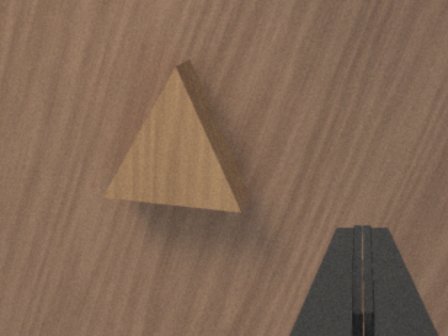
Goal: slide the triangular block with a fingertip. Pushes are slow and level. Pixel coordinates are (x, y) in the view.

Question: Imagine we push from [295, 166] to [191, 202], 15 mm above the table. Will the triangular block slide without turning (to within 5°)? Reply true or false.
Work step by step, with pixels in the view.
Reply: In the view, it goes mostly left.
The center of mass is at [180, 153]. Projected to the push's height, it's at [177, 156].
The push's line passes below the center of mass.
Pushing left, below the center of mass, turns it clockwise.
Answer: false
